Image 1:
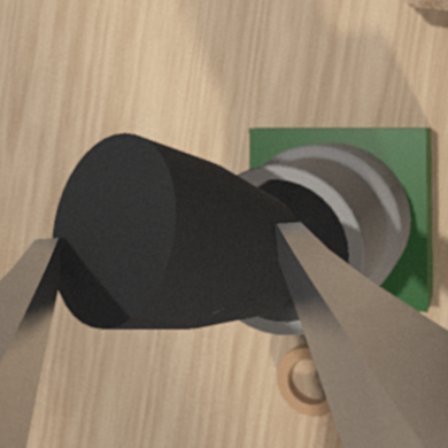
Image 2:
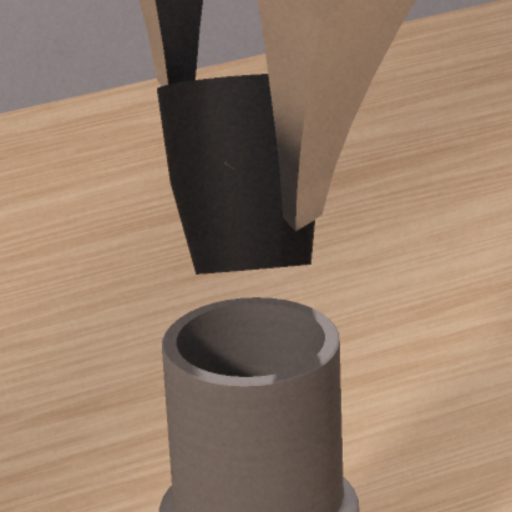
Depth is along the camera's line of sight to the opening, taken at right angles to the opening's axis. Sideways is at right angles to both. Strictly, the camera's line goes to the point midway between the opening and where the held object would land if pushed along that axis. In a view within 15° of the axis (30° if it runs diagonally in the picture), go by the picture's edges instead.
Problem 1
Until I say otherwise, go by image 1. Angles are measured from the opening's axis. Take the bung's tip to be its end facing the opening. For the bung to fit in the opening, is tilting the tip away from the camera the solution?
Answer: Yes
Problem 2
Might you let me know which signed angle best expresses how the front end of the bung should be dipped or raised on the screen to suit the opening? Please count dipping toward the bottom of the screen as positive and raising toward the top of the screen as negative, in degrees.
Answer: -25°
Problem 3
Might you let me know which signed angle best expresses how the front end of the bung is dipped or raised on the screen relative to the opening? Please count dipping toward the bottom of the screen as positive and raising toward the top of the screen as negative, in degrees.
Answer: +25°
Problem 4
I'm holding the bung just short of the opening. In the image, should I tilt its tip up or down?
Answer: Up
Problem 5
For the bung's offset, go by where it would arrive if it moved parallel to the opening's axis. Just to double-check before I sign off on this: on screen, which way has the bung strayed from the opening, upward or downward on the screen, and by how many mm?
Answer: Upward, 1.5 mm
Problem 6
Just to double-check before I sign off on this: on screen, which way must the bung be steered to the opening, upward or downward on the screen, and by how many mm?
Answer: Downward, 1.5 mm
